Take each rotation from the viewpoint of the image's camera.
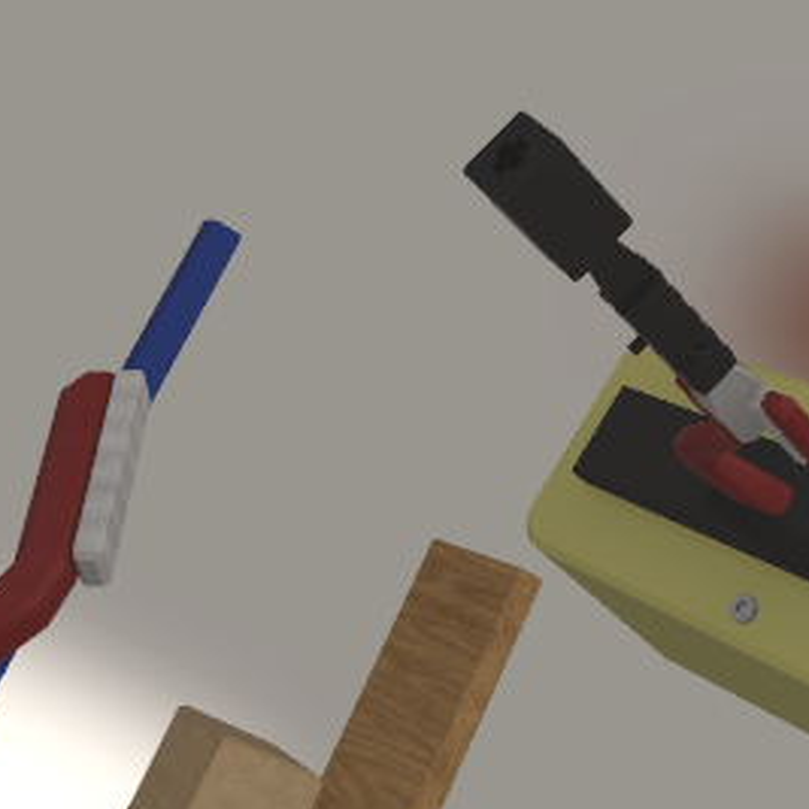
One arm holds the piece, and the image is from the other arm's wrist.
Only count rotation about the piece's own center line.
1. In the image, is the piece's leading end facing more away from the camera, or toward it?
toward
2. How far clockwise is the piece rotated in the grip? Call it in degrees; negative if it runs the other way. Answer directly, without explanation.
17
